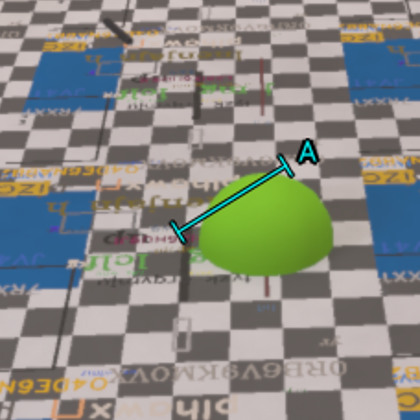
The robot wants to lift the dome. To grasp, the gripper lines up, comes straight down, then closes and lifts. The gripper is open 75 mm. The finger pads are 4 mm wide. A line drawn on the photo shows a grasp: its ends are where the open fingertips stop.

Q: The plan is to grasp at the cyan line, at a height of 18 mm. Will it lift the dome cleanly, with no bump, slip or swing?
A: No
